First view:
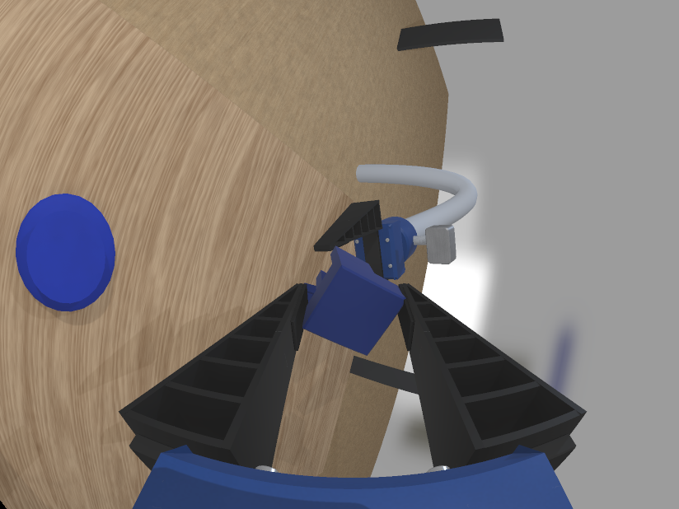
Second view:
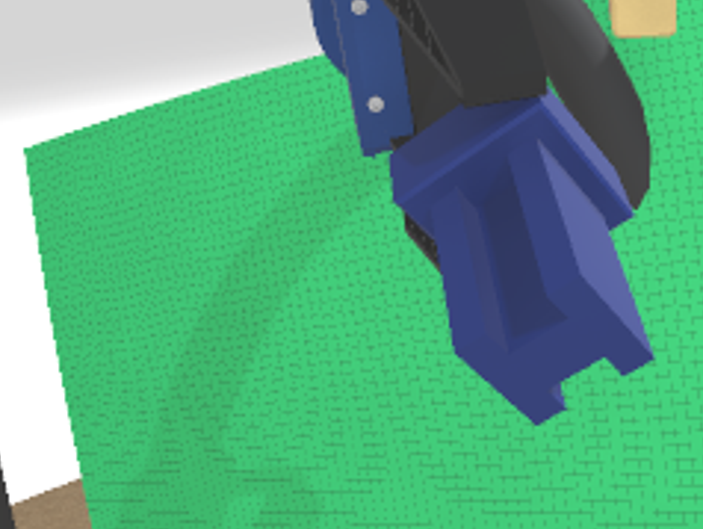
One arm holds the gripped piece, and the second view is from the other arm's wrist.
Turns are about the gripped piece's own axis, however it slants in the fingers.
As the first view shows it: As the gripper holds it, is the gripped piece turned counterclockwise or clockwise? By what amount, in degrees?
31° clockwise
